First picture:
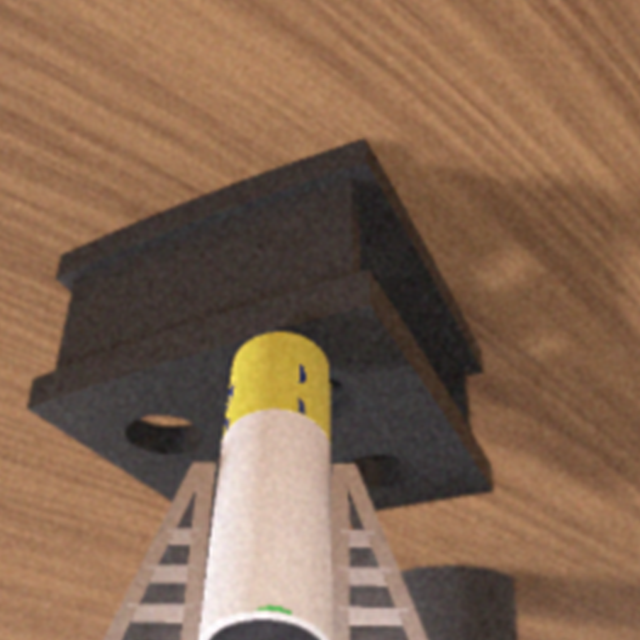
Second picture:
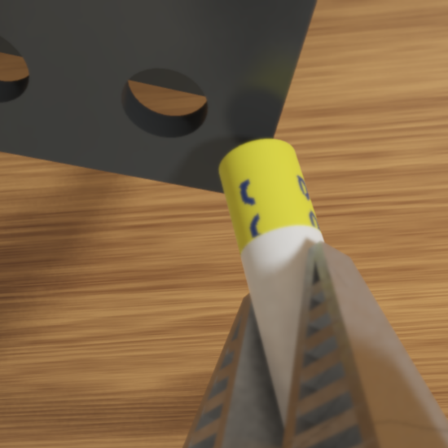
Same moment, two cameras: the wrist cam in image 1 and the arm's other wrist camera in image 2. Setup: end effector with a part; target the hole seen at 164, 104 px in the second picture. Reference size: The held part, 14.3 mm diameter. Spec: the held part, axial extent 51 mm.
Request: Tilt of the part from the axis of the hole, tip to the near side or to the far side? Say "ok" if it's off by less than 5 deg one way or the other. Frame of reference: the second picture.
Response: near side

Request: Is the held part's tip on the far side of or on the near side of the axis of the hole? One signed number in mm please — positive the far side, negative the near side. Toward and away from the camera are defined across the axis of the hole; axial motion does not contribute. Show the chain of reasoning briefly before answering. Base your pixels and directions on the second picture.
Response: The second picture: tip at (256, 161), hole at (164, 104)
The first picture: tip at (280, 370), hole at (311, 399)
Let g be the gap along the axis, d the offset away from the second picture's camera, and s the offset to the right in the second picture
s ≈ 17.6 mm
In the second picture it looks 5.9 mm out along the axis: 0.62 g + 0.78 d - 0.09 s = 5.9
In the first picture it looks -4.2 mm out along the axis: 0.86 g - 0.26 d - 0.44 s = -4.2
Solving: g = 5.7 mm, d = 5.1 mm
Final answer: 5.1

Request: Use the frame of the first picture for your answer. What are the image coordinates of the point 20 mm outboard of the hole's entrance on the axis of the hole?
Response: (308, 507)

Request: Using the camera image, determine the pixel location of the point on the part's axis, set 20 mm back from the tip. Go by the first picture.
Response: (275, 461)

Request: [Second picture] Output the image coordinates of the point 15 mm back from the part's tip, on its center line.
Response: (277, 232)

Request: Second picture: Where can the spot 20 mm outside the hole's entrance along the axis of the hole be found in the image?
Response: (148, 182)

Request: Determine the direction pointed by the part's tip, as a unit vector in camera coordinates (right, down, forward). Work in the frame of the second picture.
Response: [-0.26, -0.86, 0.44]

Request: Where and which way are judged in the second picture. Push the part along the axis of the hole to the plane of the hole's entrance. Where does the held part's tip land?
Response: (258, 141)

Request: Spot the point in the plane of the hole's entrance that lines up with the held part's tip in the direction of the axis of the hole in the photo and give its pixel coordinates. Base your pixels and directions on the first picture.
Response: (282, 339)

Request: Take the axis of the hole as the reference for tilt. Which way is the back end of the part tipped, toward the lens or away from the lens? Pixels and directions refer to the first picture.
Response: Toward the lens

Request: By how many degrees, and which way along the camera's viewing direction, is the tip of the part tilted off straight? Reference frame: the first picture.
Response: 21° away from the camera
